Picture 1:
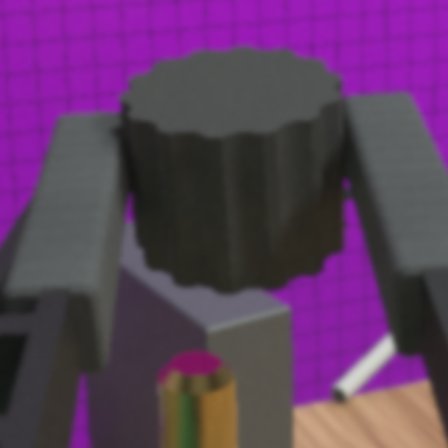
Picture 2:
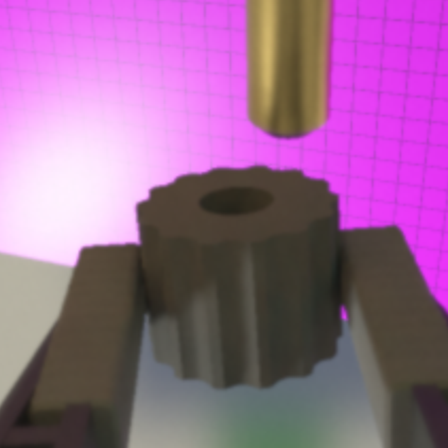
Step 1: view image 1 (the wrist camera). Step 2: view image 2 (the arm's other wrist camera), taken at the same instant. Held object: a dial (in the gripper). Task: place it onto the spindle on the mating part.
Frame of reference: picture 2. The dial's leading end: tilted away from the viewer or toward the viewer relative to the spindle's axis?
away
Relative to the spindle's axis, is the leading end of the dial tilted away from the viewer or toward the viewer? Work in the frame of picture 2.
away
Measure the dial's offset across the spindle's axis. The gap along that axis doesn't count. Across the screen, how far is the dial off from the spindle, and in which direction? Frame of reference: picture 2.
6.0 mm to the left
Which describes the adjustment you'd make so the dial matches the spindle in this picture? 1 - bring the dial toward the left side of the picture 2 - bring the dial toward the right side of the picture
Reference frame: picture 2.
2
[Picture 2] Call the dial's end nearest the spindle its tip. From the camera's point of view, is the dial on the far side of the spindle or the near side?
The far side
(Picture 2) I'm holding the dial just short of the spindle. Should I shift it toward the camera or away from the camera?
I should shift it toward the camera.
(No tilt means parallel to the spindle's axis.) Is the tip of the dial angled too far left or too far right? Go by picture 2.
Too far left
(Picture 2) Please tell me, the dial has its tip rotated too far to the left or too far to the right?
Too far to the left.
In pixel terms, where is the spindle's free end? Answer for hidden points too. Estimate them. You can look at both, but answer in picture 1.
[196, 363]
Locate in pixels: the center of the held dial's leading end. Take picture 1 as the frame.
[240, 233]
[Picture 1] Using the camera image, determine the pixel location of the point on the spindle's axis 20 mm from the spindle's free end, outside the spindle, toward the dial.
[189, 196]
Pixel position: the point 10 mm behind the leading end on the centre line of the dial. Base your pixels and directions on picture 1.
[235, 158]
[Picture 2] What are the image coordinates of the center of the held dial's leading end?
[236, 200]
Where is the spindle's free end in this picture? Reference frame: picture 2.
[287, 125]
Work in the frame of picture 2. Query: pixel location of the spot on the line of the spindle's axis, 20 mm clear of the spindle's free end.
[286, 270]
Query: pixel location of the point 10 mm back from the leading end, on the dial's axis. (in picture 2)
[241, 273]
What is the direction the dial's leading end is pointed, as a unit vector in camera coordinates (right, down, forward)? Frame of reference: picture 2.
[-0.09, -0.93, -0.37]
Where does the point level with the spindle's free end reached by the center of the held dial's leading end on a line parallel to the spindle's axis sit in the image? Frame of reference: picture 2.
[233, 102]
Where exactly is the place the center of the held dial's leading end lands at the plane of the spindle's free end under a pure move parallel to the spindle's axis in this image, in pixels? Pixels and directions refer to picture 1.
[243, 339]
